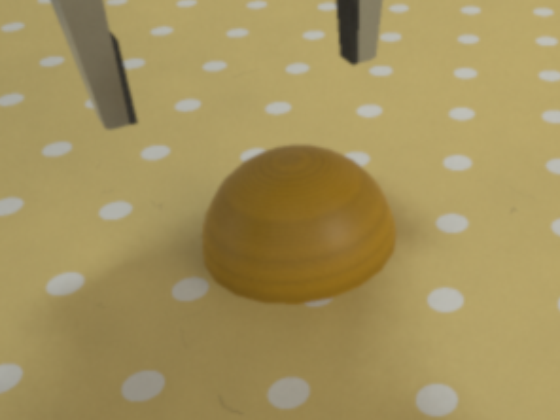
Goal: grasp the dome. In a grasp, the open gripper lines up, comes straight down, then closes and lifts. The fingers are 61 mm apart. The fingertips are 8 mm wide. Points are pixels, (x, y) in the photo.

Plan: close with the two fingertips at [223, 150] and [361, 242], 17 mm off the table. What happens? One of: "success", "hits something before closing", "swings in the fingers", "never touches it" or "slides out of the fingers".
slides out of the fingers
